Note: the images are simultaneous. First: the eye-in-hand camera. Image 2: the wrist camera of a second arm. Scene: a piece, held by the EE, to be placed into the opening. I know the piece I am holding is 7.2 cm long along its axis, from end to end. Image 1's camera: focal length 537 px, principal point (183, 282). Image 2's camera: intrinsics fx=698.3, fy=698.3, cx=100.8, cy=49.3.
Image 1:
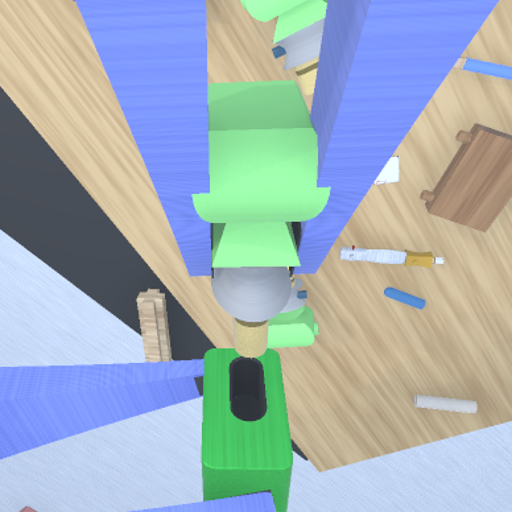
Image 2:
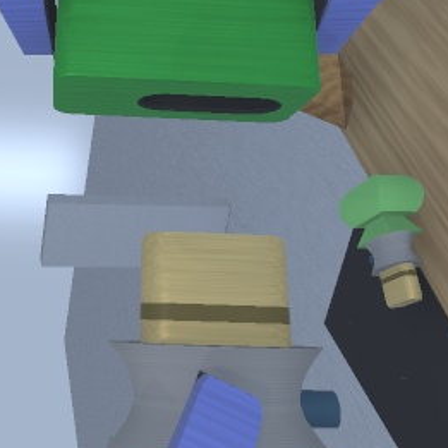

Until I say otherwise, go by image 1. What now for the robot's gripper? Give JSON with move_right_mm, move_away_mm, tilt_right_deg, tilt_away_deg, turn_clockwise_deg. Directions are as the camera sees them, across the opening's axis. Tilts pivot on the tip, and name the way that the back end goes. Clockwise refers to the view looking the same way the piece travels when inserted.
{"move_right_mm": 0.0, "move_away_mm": 0.0, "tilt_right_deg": 0, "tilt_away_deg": 0, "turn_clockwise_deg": 0}
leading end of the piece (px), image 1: (249, 328)
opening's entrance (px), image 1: (247, 386)
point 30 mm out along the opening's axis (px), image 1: (249, 321)
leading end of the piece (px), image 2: (212, 236)
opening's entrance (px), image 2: (209, 104)
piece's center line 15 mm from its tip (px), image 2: (214, 317)
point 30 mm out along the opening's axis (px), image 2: (213, 252)
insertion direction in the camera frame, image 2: [0.03, -0.93, 0.35]
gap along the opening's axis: 27 mm
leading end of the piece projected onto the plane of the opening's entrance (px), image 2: (209, 104)
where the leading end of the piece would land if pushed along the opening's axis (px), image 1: (247, 386)

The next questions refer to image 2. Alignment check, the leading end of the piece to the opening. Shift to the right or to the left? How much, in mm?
0 mm
